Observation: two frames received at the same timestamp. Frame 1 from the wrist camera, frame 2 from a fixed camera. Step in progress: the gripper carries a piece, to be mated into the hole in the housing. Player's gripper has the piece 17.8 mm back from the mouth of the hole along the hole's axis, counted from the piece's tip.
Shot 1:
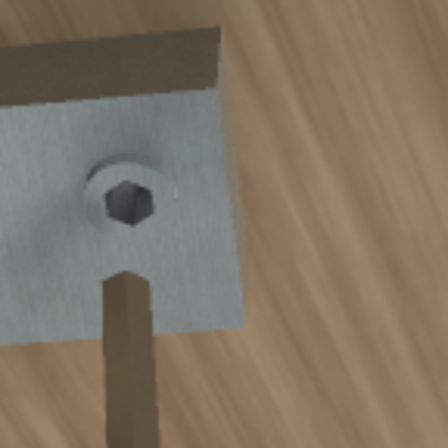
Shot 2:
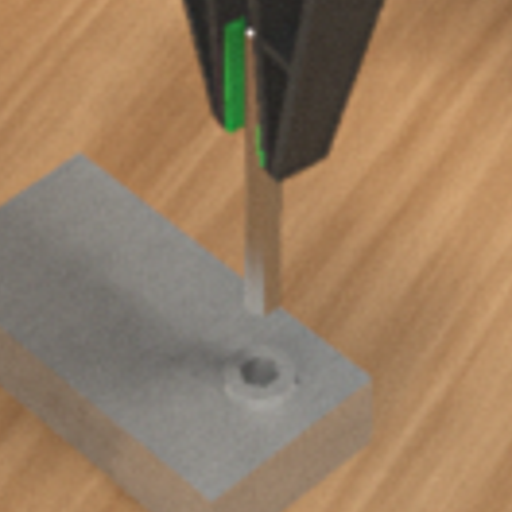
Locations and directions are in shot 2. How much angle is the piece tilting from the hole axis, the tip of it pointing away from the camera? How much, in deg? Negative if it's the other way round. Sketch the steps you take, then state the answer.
If it were straight, the piece would be seen about 41° from end-on
It's seen about 34° from end-on
Its tail end leans 41 - 34 = 7° closer to the camera, so its tip points farther from the camera
Answer: +7
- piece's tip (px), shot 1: (125, 289)
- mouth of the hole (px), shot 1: (129, 203)
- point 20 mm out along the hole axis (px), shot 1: (114, 299)
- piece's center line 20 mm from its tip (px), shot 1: (131, 411)
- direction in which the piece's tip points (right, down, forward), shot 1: [-0.05, -0.67, 0.74]
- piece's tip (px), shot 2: (261, 301)
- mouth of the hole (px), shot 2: (259, 372)
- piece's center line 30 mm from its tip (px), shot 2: (263, 186)
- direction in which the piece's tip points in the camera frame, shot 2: [-0.03, 0.59, 0.80]
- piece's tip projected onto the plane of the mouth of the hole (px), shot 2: (263, 376)
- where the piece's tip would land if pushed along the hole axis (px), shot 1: (138, 204)
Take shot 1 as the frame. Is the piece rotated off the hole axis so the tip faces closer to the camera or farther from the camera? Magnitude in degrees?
closer, 3°
